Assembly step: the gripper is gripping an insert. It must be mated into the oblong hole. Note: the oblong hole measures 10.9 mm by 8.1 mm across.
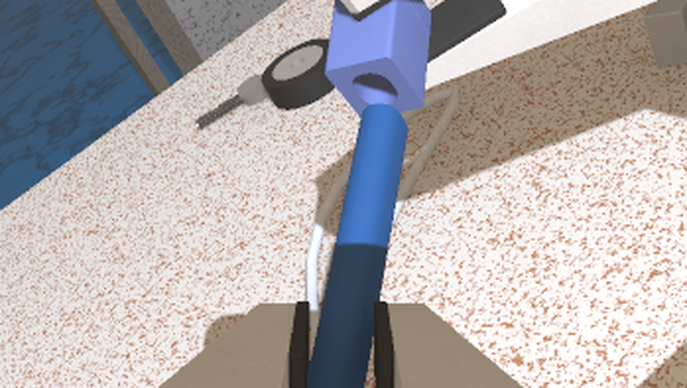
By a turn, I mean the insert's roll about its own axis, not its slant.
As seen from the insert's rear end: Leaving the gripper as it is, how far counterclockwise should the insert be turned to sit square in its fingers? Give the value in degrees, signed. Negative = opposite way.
-26

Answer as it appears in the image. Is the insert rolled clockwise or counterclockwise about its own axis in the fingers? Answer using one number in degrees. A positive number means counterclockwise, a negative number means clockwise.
26

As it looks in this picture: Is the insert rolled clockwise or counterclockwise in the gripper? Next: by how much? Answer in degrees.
Counterclockwise, 26°

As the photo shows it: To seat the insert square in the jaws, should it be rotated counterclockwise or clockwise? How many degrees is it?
Clockwise, 26°
